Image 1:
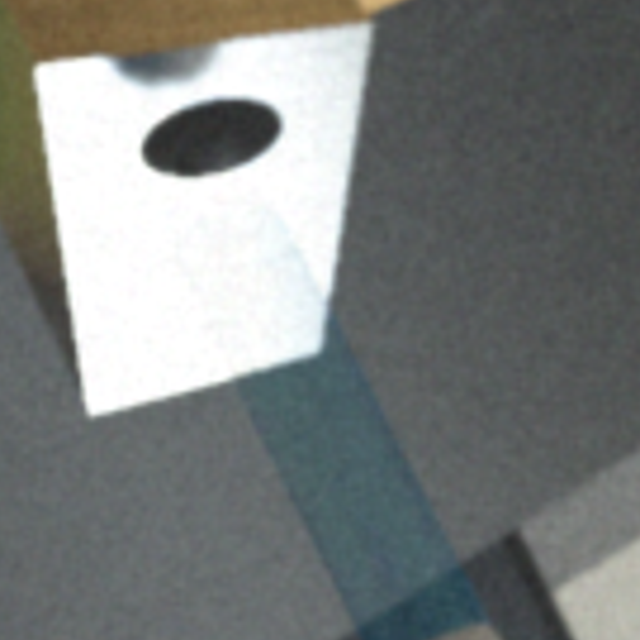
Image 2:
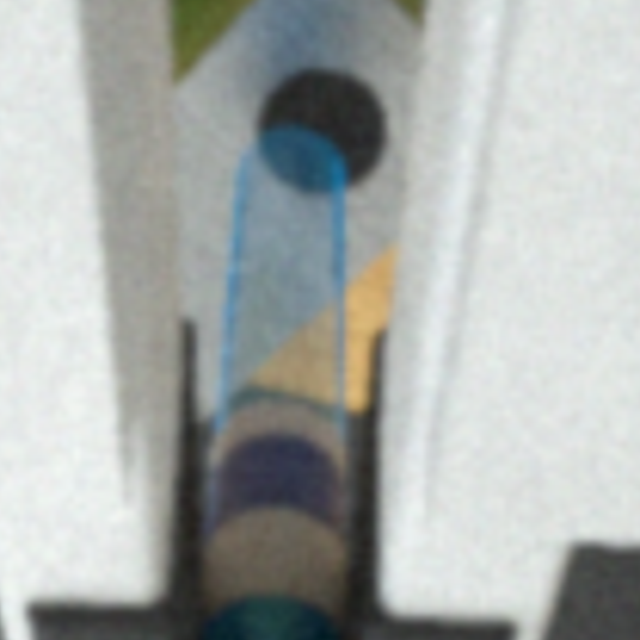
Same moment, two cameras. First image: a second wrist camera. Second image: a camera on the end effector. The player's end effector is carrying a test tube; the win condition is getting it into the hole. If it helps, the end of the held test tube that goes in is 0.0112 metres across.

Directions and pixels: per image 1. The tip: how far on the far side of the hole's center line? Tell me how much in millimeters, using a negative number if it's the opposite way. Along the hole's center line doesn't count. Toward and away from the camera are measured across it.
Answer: 1.5
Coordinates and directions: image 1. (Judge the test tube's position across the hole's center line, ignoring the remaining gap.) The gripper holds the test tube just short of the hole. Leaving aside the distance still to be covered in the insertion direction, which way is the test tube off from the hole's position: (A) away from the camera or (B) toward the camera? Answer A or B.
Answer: A
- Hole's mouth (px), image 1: (213, 139)
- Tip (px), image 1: (227, 233)
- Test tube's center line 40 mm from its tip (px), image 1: (398, 575)
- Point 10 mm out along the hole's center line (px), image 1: (254, 221)
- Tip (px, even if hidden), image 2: (290, 175)
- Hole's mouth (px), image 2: (322, 133)
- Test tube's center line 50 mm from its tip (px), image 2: (278, 465)
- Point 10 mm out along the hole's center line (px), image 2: (321, 179)
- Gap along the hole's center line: 9.4 mm
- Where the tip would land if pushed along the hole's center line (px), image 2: (292, 132)
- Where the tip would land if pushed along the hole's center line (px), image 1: (188, 155)
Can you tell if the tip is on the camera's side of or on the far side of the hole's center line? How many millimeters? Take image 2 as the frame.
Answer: 0.0 mm
